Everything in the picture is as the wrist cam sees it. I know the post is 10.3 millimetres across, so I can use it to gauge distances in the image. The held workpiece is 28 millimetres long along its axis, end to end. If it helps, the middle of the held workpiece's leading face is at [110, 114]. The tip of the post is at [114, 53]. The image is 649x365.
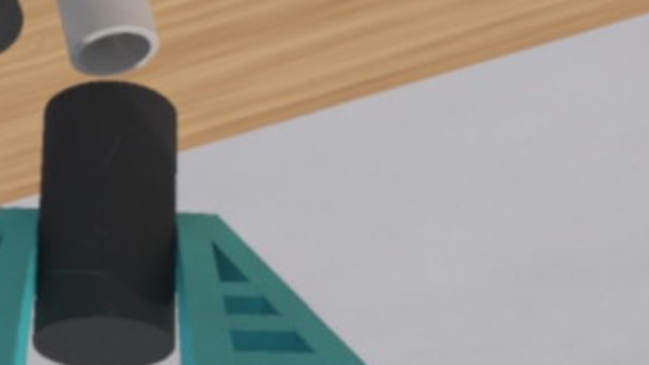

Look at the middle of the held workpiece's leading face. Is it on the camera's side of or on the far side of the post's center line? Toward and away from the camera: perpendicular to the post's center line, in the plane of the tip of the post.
Far side

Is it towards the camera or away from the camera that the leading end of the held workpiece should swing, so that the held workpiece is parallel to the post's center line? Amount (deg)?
3° towards

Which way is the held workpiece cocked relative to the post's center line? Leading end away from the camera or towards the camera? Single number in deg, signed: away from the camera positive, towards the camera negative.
3

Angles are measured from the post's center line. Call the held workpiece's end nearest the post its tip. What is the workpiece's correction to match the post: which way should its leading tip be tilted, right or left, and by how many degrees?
Left, 13 degrees

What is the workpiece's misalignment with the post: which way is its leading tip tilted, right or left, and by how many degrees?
Right, 13 degrees

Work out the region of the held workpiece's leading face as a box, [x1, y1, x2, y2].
[43, 78, 177, 147]

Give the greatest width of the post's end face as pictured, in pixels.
90

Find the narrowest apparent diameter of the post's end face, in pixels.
46

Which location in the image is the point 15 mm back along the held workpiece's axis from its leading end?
[107, 233]

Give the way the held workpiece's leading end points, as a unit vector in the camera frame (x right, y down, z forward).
[0.02, -0.91, 0.41]

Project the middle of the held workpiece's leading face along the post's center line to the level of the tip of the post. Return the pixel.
[100, 67]

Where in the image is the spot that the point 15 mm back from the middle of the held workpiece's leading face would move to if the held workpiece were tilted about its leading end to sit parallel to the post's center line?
[137, 232]

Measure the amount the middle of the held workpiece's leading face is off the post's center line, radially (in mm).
3
